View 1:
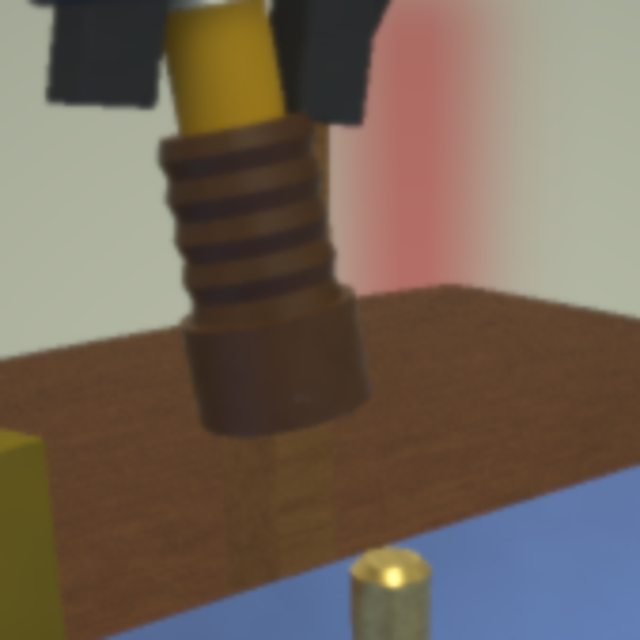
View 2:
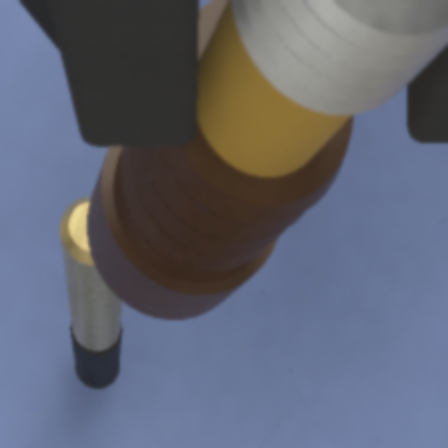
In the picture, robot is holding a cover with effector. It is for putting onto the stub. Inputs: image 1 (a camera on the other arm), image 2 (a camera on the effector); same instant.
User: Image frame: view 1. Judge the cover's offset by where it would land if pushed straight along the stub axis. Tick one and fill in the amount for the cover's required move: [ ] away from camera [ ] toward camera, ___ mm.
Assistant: Toward camera, 1.5 mm
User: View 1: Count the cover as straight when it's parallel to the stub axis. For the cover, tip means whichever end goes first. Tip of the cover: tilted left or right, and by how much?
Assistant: Right by 9°
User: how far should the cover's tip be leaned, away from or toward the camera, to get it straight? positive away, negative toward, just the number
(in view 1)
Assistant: -2°
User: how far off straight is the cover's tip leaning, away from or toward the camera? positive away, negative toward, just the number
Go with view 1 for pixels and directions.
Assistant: +2°
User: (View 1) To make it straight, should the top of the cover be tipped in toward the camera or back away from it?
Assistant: It should be tipped 2 degrees back away from the camera.
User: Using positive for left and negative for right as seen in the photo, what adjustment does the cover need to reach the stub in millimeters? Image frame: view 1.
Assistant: -13.7 mm
